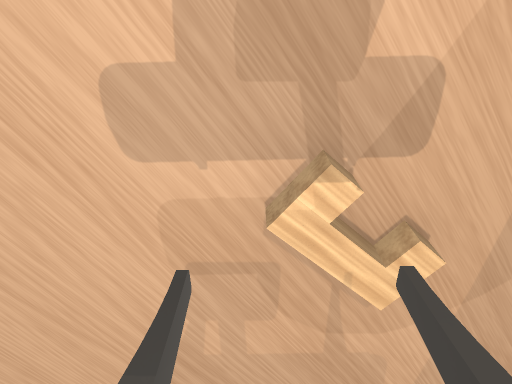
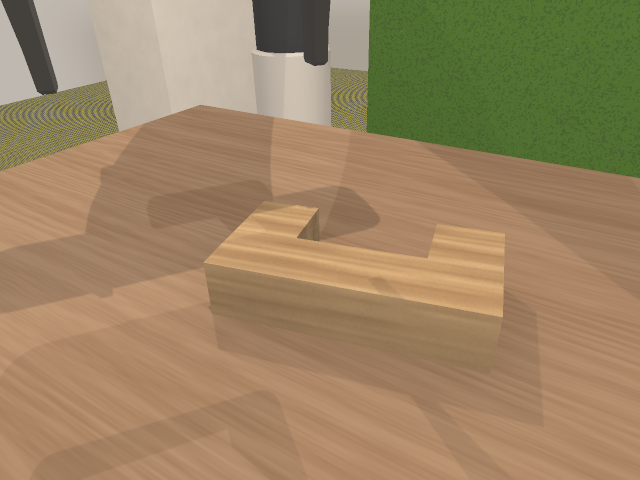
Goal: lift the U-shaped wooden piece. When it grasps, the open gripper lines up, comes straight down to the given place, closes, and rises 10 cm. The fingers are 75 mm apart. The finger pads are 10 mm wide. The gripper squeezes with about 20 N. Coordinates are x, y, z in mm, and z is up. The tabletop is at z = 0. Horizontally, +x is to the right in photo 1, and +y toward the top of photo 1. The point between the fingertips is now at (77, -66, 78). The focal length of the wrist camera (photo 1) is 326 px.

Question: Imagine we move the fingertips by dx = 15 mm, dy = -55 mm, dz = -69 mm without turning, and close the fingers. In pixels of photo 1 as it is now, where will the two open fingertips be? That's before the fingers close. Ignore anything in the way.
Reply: (241, 271) and (361, 269)

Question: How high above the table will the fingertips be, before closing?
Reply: 9 mm

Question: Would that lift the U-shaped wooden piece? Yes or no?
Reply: No

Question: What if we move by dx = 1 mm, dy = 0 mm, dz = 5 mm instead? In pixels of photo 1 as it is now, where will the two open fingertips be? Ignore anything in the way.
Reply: (189, 288) and (405, 284)

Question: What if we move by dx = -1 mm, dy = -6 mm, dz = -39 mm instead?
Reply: (204, 231) and (361, 228)

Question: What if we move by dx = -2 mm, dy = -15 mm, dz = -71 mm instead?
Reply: (210, 214) and (340, 211)

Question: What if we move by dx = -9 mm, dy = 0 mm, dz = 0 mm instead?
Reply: (164, 279) and (371, 275)
